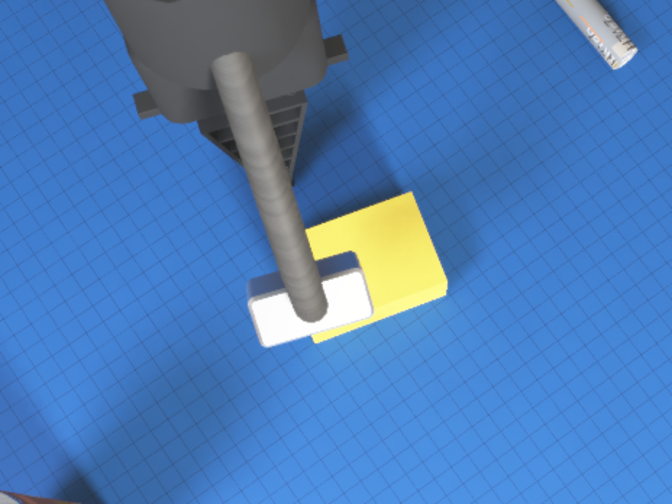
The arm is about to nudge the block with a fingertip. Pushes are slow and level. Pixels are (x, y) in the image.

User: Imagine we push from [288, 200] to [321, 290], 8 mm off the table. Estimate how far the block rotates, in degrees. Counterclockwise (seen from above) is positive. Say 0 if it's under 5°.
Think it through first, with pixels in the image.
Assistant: In the image, it goes mostly down.
The center of mass is at [362, 268].
The push's line passes left of the center of mass.
Pushing down, left of the center of mass, turns it counterclockwise.
Answer: 39
